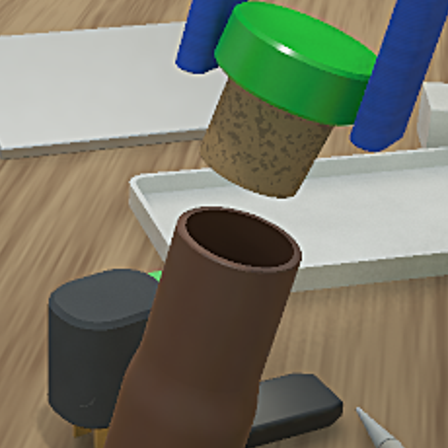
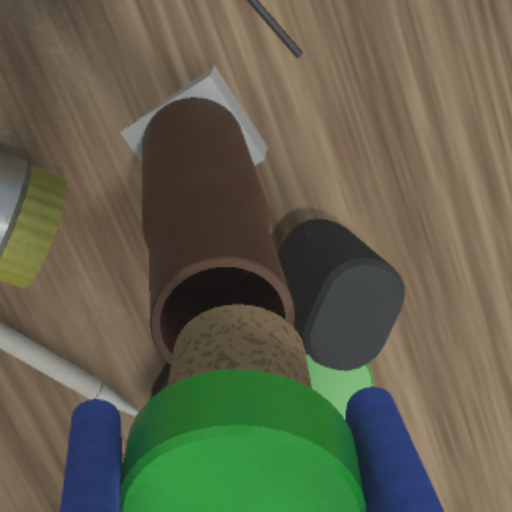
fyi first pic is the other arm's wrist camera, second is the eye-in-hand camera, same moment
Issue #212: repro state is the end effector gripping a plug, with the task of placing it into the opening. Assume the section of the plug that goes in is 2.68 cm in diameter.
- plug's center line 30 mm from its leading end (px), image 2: (240, 491)
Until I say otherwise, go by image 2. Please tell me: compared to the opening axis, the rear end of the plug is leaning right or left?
left
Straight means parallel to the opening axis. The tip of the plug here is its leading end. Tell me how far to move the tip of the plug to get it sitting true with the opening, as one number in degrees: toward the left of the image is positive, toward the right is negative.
7.1°
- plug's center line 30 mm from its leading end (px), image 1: (301, 58)
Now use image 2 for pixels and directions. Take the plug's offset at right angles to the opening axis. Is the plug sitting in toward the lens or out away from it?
in
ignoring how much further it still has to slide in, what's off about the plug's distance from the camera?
it's too close
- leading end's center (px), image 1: (248, 169)
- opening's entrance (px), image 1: (239, 237)
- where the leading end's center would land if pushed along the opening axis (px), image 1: (225, 242)
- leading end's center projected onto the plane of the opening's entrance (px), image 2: (227, 299)
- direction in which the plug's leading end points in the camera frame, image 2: [0.05, -0.43, 0.90]
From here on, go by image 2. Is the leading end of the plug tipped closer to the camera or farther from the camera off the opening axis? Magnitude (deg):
closer, 4.0°
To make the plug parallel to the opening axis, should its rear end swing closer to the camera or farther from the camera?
closer
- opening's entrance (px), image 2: (222, 322)
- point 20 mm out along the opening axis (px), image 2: (233, 381)
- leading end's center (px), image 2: (239, 357)
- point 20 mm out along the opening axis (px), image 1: (262, 166)
